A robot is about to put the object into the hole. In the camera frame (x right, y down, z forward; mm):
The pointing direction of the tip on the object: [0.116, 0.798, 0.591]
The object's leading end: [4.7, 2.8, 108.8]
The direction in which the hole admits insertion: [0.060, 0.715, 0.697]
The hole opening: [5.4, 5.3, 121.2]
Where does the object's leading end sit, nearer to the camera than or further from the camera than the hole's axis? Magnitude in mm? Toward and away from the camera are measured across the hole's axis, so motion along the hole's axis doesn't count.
Nearer, 7 mm
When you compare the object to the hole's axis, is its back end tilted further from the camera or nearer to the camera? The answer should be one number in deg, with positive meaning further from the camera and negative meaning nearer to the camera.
8
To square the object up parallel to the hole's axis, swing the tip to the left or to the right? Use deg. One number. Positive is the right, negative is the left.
-3
